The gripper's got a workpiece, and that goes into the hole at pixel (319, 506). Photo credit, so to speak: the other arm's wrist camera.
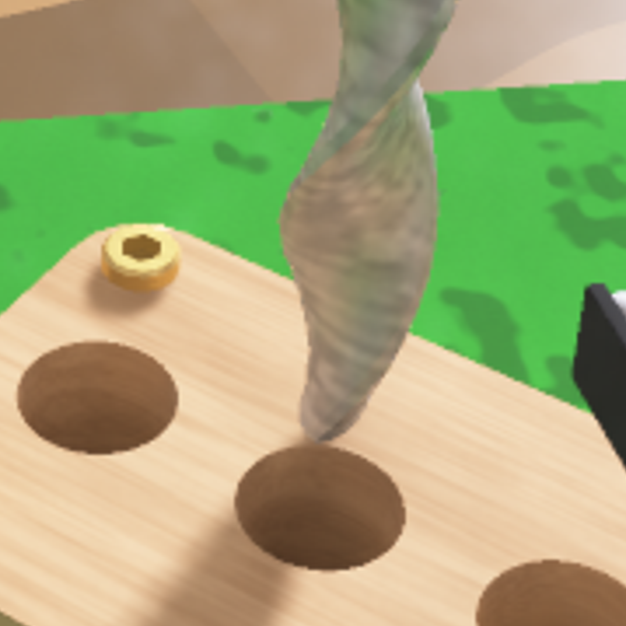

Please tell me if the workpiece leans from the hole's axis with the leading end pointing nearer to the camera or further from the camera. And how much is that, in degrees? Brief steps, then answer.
If it were straight, the workpiece would be seen about 46° from end-on
It's seen about 46° from end-on
Its tail end leans 46 - 46 = 0°
=> 0 degrees
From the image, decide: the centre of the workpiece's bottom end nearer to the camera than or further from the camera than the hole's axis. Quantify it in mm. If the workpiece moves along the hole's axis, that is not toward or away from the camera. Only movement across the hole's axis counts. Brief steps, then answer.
Leading end at (337, 392), hole at (319, 506)
Gap along the axis ≈ 3.1 mm
Pushed straight in, it lands at (333, 422)
Its miss has a component of 84.6 px further from the camera
Scale that way ≈ 9.99 px/mm
Offset = 84.6 / 9.99 = 8.5 mm
=> 8.5 mm further
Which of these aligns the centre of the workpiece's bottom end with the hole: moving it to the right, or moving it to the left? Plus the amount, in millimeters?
0.2 mm left
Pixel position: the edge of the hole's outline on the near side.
(311, 569)
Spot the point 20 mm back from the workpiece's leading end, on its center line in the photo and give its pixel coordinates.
(363, 175)
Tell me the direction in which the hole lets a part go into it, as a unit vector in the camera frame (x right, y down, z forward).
[-0.02, 0.77, 0.64]
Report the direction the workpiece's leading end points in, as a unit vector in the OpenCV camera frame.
[-0.01, 0.77, 0.64]
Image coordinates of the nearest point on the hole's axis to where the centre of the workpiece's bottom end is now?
(323, 476)
